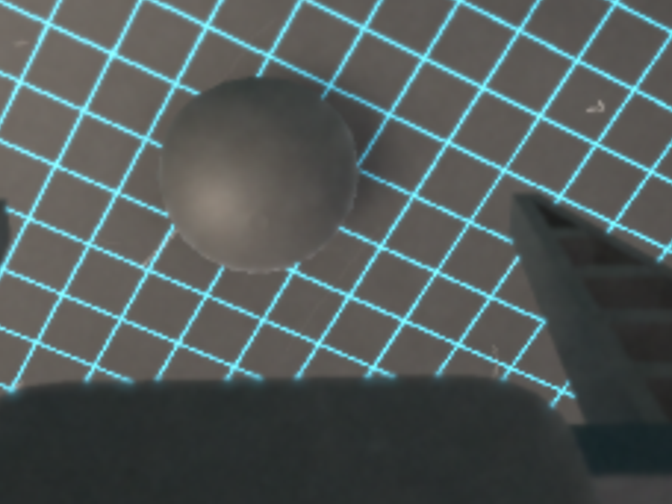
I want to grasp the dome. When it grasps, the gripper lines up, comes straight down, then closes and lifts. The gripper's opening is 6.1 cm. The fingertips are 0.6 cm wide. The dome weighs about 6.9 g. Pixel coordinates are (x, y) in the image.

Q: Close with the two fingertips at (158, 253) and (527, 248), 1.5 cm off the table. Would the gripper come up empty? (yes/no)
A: yes
